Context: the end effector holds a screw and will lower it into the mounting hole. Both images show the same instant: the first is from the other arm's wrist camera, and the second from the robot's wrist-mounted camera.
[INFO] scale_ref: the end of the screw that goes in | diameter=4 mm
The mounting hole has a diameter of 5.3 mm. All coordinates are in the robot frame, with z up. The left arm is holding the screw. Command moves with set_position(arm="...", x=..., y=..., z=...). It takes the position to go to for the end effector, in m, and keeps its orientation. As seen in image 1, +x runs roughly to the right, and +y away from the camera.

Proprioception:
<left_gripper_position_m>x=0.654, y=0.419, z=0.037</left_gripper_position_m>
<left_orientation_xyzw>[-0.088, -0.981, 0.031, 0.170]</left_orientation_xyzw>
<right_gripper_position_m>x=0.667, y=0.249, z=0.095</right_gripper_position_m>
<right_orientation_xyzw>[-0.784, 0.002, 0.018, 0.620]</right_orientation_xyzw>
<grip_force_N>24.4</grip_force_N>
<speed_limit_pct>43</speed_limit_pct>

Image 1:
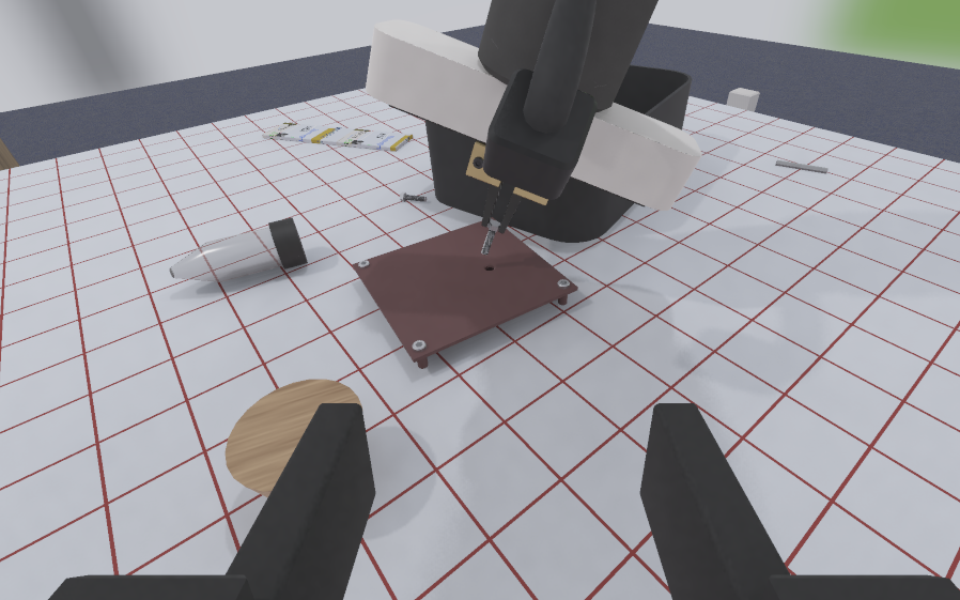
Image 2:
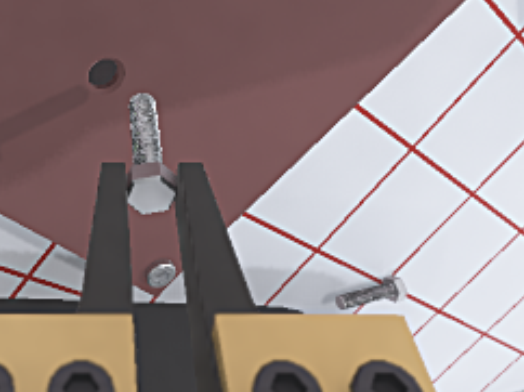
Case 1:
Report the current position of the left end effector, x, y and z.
x=0.654, y=0.419, z=0.037
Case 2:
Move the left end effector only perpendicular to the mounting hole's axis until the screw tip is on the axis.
set_position(arm="left", x=0.656, y=0.418, z=0.037)
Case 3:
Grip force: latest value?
24.4 N
